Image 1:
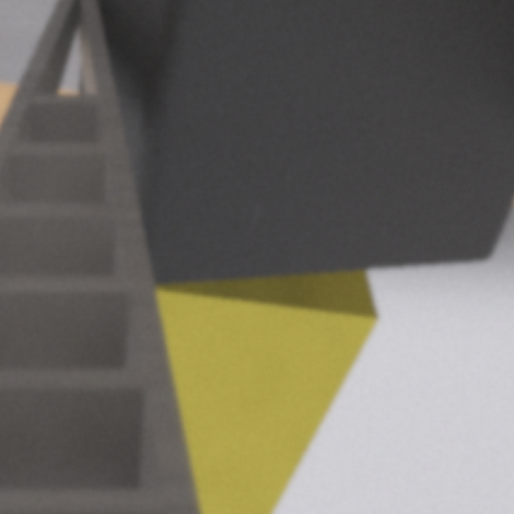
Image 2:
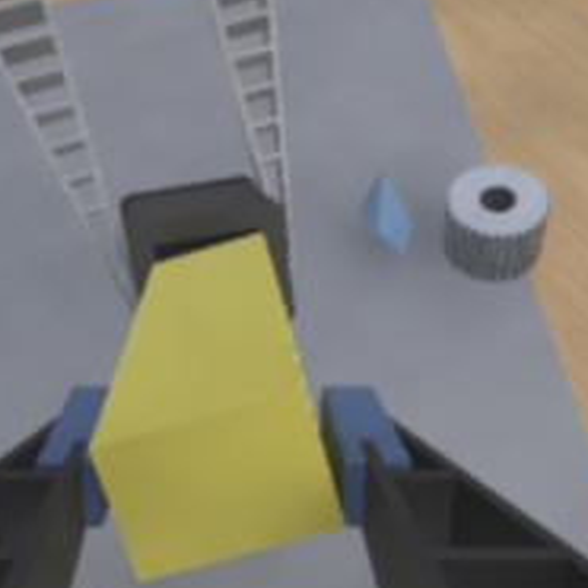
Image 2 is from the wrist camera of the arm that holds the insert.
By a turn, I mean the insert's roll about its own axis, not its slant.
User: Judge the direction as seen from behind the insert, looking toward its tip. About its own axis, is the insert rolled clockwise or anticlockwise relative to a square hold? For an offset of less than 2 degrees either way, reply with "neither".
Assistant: anticlockwise

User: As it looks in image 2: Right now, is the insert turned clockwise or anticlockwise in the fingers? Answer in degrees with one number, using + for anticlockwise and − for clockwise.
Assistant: +17

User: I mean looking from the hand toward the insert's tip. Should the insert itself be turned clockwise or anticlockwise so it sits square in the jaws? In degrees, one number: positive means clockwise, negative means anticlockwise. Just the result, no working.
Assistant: +17
